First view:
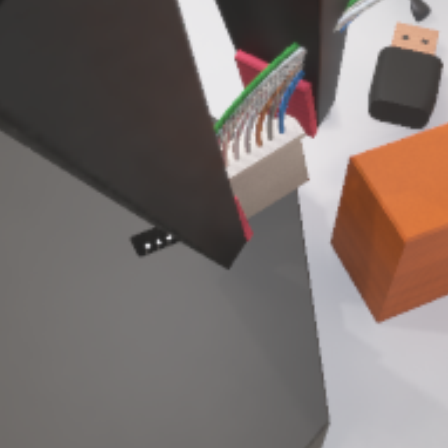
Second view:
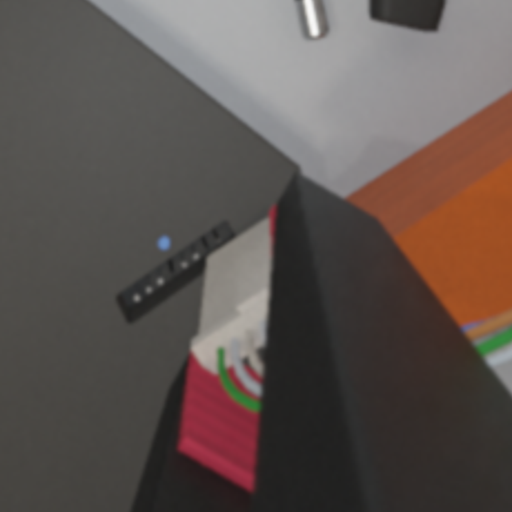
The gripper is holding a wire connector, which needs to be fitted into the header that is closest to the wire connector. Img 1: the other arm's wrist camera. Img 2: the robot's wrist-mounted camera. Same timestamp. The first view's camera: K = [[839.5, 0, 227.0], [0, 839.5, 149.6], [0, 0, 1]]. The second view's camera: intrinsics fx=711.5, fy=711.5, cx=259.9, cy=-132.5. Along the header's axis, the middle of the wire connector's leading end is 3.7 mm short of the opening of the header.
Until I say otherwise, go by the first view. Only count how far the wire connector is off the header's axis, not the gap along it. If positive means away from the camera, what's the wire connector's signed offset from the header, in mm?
+5 mm
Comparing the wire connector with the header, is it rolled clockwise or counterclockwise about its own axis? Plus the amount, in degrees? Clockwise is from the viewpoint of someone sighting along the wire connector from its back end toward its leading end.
3 deg counterclockwise
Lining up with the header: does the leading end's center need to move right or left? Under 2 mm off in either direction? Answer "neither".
Left
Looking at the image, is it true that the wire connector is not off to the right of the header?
No
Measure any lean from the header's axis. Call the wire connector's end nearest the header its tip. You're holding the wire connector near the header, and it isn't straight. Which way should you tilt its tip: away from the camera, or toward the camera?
toward
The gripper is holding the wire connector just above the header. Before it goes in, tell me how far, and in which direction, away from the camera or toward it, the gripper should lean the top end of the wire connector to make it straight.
15 degrees, away from the camera
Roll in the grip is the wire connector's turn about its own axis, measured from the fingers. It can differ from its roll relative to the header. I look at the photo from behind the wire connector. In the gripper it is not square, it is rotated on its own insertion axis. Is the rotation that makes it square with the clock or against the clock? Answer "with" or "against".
against
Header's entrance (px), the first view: [184, 227]
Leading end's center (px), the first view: [259, 199]
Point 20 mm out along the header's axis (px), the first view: [182, 172]
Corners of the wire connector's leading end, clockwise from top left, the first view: [208, 217], [297, 162], [310, 180], [220, 236]
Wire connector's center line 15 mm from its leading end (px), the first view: [250, 174]
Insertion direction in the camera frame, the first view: [-0.02, 0.61, 0.79]
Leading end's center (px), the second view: [265, 234]
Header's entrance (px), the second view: [179, 271]
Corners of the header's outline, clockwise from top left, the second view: [113, 296], [226, 218], [241, 246], [128, 326]
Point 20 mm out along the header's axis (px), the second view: [187, 306]
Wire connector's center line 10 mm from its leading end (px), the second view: [267, 263]
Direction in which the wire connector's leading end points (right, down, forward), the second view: [-0.01, 0.00, 1.00]
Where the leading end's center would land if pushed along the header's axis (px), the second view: [262, 229]
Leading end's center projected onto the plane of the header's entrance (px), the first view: [258, 208]
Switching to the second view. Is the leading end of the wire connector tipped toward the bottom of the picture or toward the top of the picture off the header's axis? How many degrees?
15 deg up
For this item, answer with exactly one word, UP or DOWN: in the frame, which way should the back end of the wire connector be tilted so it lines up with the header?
UP
